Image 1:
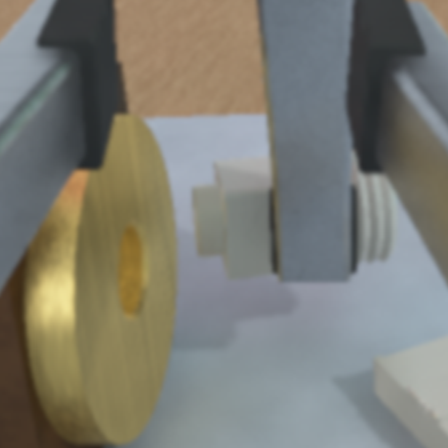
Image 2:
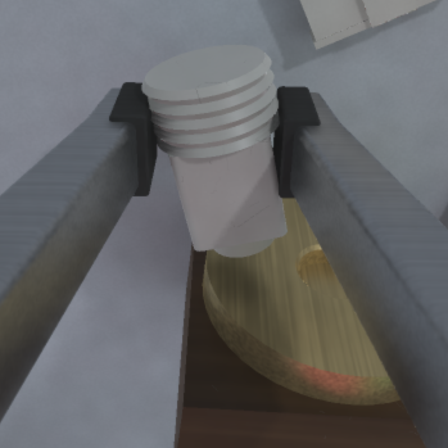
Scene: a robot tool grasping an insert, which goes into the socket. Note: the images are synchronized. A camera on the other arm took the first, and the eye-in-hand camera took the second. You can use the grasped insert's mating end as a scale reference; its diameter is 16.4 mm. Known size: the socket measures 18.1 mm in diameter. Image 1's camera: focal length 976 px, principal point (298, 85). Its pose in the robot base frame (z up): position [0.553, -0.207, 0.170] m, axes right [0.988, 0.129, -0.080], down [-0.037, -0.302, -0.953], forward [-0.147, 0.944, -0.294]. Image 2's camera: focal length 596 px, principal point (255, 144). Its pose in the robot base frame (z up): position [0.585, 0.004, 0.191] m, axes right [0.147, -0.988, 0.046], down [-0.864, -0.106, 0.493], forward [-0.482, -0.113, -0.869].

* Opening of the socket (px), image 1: (134, 269)
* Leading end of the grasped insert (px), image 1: (195, 221)
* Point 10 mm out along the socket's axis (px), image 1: (181, 269)
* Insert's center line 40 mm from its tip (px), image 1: (367, 203)
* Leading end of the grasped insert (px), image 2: (243, 236)
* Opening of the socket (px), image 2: (335, 270)
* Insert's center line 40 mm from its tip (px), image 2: (208, 81)
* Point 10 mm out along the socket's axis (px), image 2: (344, 238)
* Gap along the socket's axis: 7.2 mm
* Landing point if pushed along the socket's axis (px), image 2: (239, 260)
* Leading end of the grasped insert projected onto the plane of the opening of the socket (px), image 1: (164, 222)
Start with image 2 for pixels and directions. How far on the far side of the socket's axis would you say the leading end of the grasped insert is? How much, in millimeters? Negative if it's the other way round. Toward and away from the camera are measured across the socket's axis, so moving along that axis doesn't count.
-4.9
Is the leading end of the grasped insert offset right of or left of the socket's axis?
Left
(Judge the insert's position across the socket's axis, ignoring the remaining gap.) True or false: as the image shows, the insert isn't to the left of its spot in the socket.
False
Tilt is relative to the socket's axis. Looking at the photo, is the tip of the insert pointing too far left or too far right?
It's pointing too far right.
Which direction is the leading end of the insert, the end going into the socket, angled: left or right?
right
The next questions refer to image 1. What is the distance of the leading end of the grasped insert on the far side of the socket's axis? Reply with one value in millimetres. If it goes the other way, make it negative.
21.6
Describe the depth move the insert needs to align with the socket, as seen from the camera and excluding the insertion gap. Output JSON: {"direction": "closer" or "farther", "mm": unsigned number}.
{"direction": "closer", "mm": 21.6}
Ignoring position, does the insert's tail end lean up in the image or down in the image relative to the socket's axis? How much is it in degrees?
Up, 5°
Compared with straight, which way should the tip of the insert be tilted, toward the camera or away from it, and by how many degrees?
Away from the camera, 18°
